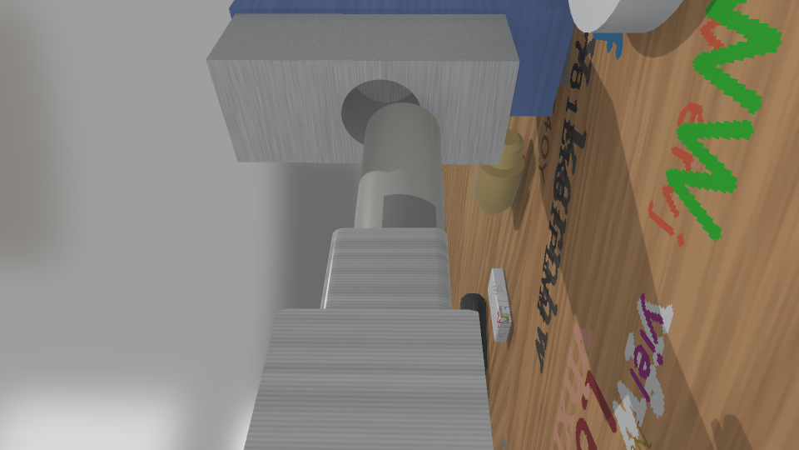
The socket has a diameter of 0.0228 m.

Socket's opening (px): (381, 116)
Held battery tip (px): (403, 134)
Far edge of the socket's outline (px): (380, 149)
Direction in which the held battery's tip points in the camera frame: [0.03, -0.73, 0.69]
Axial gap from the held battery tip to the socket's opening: 4 mm
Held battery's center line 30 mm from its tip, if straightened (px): (400, 208)
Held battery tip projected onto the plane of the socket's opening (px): (403, 126)
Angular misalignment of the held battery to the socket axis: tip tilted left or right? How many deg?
0 degrees
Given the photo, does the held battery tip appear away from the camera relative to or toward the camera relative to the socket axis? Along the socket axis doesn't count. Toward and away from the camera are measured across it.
Away
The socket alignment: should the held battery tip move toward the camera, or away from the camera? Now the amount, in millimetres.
Toward, 3 mm
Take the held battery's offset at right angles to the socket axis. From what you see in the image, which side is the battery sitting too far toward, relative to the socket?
The right
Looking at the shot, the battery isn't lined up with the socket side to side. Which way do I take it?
Left
